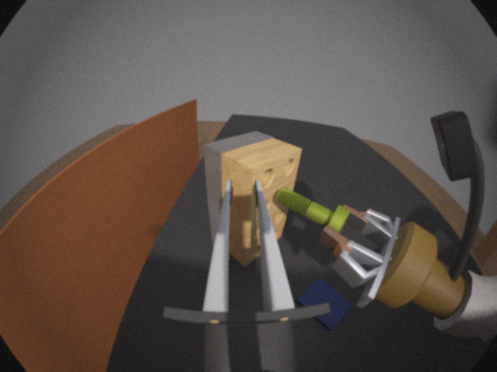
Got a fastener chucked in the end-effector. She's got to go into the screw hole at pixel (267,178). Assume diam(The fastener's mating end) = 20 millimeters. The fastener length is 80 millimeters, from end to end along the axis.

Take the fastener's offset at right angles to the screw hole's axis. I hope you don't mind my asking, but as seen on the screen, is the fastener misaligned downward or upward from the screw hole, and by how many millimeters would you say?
Downward, 9.1 mm

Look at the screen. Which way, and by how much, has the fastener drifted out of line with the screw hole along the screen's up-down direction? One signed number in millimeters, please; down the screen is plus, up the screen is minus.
+9.1 mm

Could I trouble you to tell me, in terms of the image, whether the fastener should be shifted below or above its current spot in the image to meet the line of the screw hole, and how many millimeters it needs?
Above, 9.1 mm

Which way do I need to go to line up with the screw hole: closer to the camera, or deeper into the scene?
Closer to the camera.

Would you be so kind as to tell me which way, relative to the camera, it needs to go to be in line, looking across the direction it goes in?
Toward the camera

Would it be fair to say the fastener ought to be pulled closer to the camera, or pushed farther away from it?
pulled

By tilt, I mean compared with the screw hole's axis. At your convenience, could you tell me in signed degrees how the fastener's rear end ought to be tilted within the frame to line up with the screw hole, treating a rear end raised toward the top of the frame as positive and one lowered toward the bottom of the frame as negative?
-2°

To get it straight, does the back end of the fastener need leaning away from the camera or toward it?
Toward the camera
